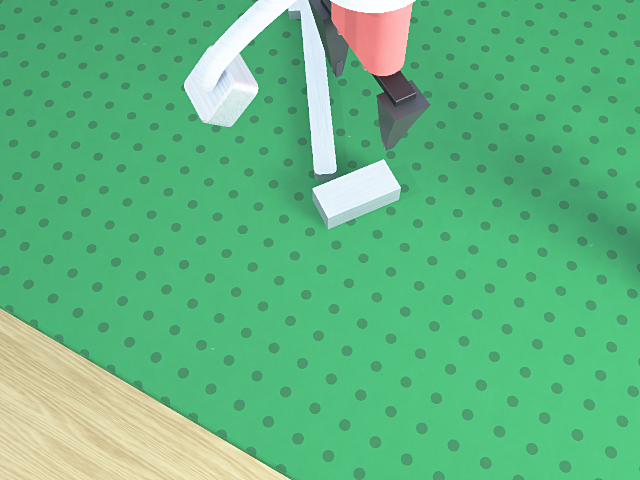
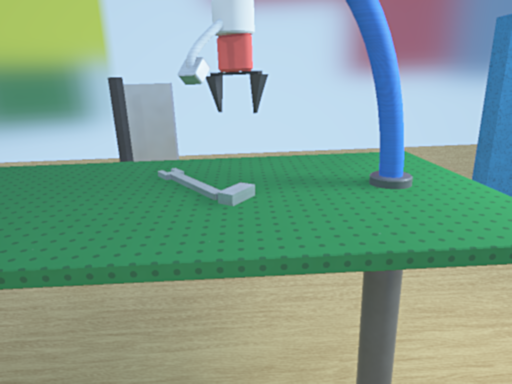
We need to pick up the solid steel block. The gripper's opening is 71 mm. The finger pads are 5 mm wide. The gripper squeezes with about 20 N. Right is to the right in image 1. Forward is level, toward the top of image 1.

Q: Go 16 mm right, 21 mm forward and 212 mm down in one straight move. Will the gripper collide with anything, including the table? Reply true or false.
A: true
